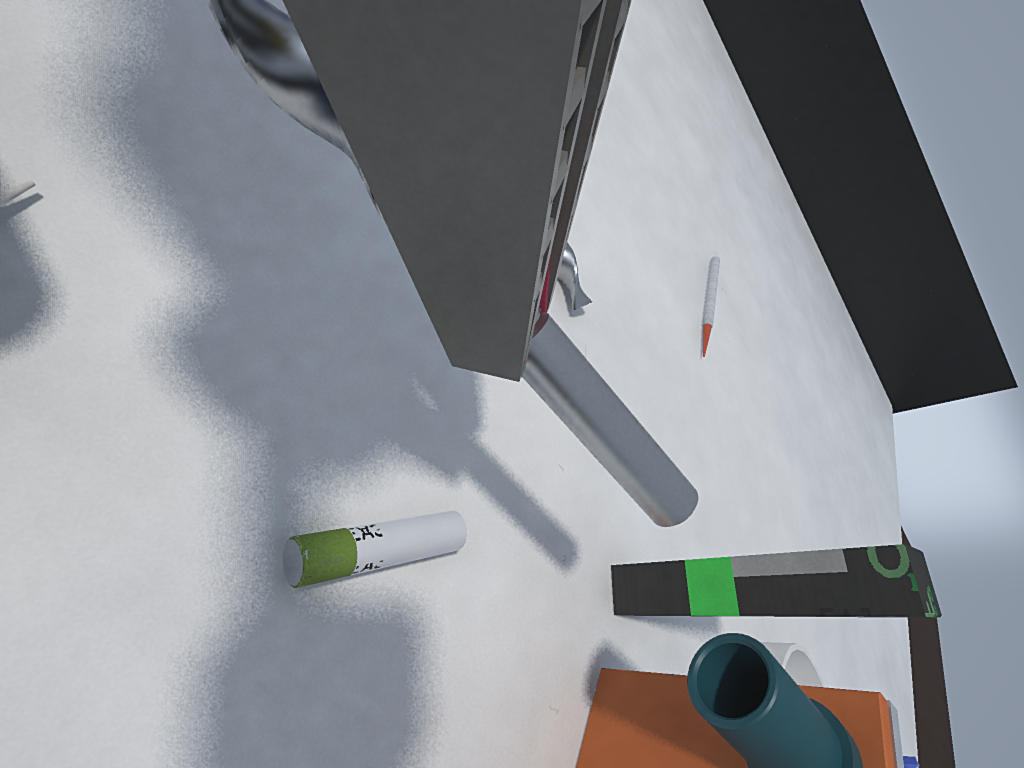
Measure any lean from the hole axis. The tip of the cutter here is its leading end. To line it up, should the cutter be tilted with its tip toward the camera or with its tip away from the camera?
Tilt it 2° with its tip away from the camera.

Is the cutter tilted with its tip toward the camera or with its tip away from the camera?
It's tilted 2° with its tip toward the camera.

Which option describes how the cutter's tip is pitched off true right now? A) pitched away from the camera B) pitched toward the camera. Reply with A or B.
B

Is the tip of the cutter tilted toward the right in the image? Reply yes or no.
yes

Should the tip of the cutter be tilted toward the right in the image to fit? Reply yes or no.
no

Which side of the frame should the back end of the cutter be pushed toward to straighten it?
Right

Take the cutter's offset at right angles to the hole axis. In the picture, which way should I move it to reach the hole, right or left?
left

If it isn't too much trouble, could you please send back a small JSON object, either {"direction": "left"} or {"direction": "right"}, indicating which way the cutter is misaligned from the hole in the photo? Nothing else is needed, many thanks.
{"direction": "right"}

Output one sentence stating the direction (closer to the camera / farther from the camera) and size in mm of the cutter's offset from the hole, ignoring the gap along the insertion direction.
The cutter is 18.1 mm farther from the camera.
